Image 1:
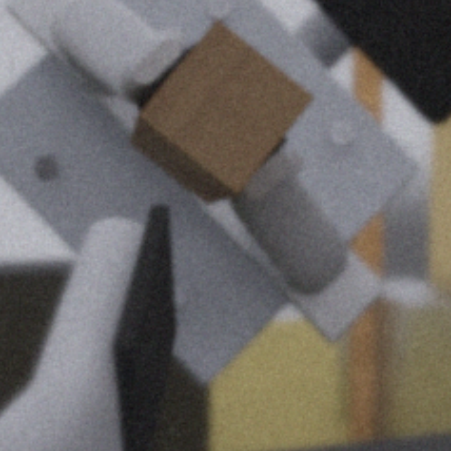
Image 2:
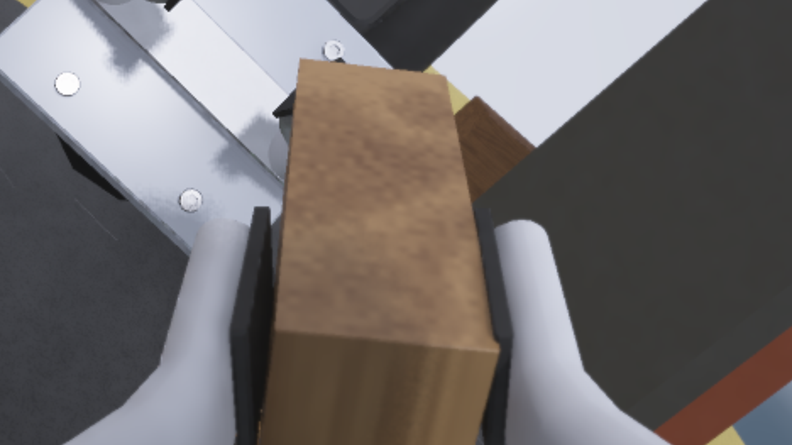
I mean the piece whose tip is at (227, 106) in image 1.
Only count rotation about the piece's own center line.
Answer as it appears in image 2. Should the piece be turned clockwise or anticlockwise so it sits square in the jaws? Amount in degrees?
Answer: Anticlockwise, 8°
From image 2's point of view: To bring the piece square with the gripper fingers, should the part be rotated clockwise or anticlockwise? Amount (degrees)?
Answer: Anticlockwise, 8°
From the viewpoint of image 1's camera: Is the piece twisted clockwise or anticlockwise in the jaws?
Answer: Anticlockwise
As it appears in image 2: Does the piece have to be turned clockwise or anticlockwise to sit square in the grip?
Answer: Anticlockwise
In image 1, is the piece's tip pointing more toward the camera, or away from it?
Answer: Toward
